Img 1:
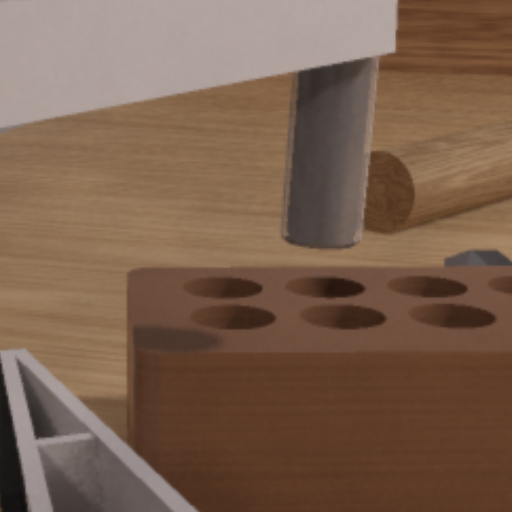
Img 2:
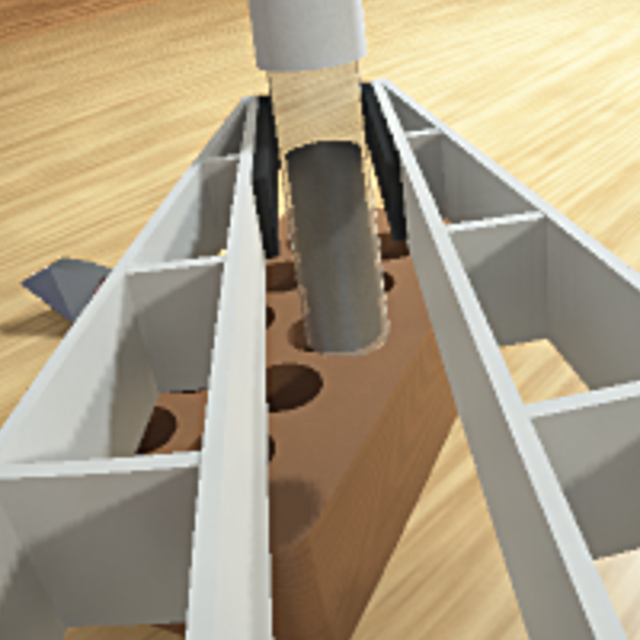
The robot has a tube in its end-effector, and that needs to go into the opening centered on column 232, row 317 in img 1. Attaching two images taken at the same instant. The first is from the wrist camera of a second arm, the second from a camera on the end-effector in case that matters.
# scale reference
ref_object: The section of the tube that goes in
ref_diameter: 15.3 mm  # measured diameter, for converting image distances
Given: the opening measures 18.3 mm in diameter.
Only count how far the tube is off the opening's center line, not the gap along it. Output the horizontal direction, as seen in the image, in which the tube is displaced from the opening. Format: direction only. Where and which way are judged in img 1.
right

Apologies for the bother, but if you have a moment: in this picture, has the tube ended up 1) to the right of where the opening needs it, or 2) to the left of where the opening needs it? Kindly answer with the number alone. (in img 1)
1

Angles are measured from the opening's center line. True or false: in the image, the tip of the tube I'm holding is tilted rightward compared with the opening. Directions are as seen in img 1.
False

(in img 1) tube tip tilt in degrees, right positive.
-2

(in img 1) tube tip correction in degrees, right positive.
2

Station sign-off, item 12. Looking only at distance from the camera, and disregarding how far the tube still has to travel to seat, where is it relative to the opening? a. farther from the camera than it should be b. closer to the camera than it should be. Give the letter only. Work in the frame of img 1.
b

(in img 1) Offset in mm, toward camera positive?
20.5 mm

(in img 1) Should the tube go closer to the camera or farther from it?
Farther
